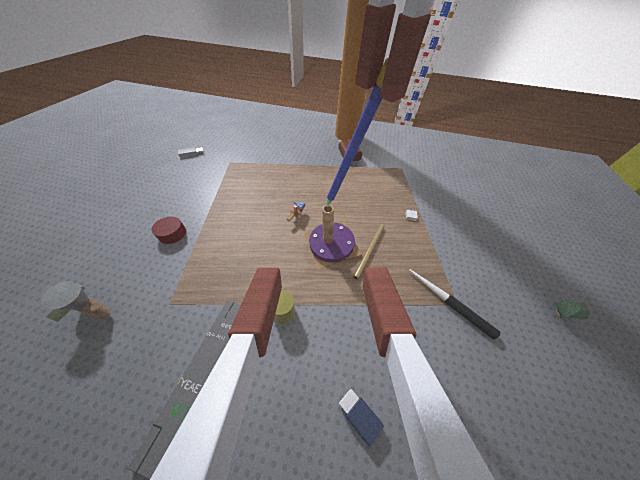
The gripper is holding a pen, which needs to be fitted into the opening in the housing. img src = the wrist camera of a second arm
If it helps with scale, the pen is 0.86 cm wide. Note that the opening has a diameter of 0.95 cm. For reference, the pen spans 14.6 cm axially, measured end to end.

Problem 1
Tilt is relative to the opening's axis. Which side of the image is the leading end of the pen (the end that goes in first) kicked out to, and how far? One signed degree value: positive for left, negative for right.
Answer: 16°

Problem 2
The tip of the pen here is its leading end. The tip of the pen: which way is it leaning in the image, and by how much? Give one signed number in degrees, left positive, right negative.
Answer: 16°

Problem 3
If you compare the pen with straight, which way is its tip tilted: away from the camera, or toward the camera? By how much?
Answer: Away from the camera, 6 degrees

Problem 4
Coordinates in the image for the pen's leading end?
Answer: [326, 207]

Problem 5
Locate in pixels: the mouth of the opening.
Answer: [328, 208]

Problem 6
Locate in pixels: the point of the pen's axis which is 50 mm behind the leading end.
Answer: [340, 176]

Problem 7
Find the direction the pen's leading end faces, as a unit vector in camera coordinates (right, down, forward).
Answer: [-0.26, 0.48, 0.84]

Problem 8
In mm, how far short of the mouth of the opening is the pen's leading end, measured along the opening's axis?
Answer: 0 mm

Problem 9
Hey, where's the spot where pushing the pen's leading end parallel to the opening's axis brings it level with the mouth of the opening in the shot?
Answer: [326, 207]

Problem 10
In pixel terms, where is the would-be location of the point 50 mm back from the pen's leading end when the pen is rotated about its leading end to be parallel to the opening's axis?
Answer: [326, 171]
